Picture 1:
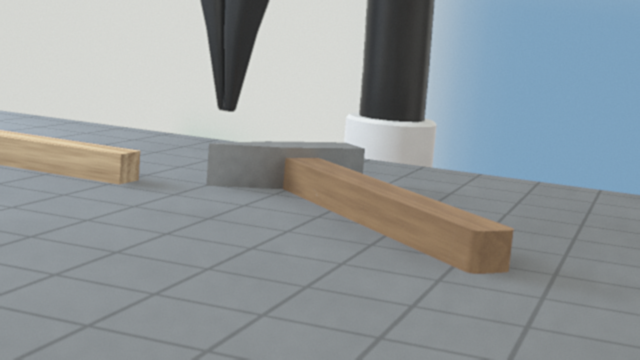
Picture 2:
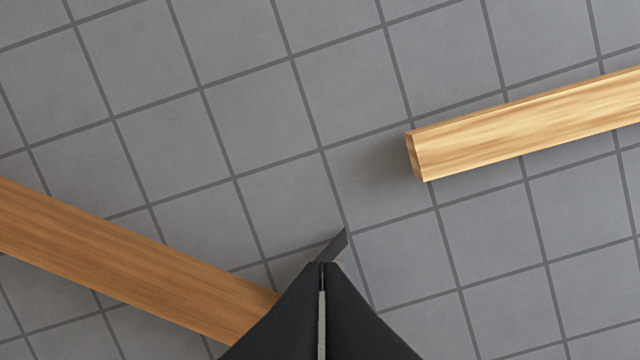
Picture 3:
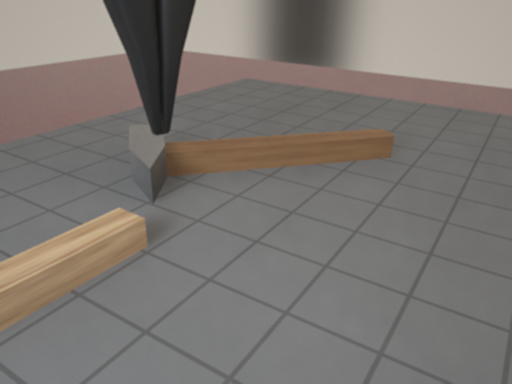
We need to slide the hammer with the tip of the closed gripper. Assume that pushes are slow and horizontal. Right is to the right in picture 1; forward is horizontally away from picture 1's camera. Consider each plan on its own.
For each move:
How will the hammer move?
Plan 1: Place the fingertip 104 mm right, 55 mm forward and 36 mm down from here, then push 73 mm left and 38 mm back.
It slides, and turns counterclockwise by about 25° (seen from above).
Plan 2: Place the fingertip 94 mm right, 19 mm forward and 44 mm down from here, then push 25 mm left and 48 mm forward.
It slides, and turns counterclockwise by about 40° (seen from above).
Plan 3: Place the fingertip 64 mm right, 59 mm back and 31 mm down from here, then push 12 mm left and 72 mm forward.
It slides, and turns counterclockwise by about 20° (seen from above).
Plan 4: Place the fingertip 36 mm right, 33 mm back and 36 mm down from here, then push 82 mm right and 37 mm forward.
It slides, and turns counterclockwise by about 55° (seen from above).
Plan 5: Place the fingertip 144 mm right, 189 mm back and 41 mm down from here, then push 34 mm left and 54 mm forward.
It slides along with almost no turn.
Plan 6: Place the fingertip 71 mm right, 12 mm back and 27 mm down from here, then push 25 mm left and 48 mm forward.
It slides along with almost no turn.
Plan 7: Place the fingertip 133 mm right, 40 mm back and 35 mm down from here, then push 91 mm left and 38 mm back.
It slides, and turns clockwise by about 35° (seen from above).
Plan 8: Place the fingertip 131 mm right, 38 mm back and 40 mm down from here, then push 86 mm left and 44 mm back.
It slides, and turns clockwise by about 35° (seen from above).
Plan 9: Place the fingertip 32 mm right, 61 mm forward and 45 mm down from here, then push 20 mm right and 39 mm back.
It slides along with almost no turn.
